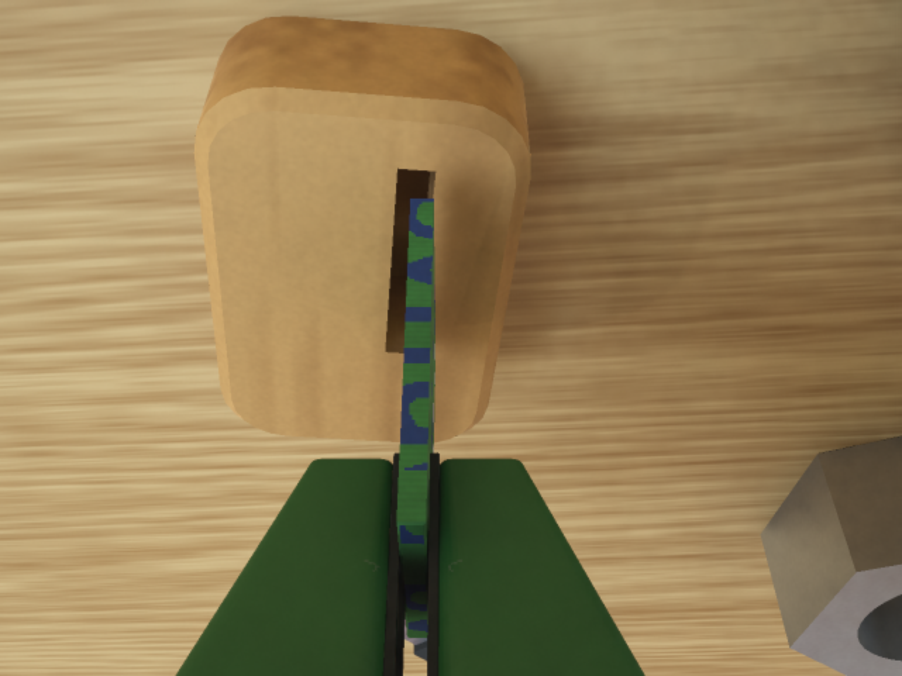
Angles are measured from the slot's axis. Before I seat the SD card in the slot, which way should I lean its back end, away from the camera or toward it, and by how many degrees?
Toward the camera, by 8 degrees.

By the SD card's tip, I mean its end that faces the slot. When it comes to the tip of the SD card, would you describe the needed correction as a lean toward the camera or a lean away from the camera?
Away

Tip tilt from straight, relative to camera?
8° toward the camera.

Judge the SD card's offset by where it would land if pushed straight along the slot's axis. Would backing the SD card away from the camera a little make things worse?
No

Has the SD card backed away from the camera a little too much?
No

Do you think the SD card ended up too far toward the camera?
Yes

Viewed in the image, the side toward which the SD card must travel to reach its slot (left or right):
Left

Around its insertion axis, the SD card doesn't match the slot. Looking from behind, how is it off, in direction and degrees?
Counter-clockwise by 5°

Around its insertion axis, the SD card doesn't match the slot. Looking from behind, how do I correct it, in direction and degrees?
Clockwise by 5°

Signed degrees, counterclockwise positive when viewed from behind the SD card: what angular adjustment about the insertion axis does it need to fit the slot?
-5
